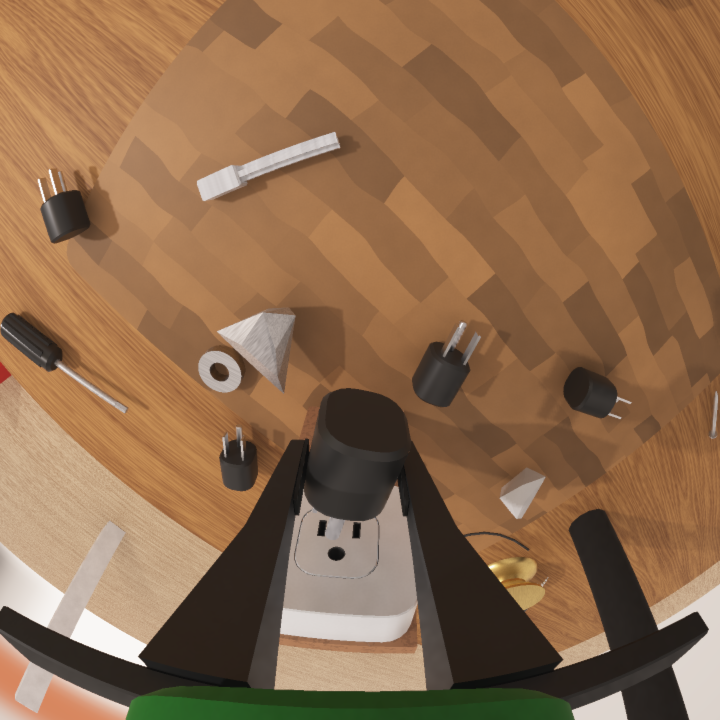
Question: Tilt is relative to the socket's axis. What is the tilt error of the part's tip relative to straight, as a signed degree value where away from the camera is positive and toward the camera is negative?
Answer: +2°

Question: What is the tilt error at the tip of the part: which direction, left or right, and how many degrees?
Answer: Left, 13°

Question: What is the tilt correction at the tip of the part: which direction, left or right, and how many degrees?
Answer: Right, 13°

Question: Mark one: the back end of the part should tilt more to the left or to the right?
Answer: left

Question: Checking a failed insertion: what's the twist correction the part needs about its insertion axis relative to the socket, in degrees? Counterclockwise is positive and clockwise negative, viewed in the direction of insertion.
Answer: -4°

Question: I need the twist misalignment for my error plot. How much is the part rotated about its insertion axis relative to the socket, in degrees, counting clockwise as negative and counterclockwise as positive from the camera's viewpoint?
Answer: 4°

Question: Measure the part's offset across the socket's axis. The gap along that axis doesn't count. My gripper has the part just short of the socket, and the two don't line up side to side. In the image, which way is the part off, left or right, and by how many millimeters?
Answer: Left, 1.5 mm
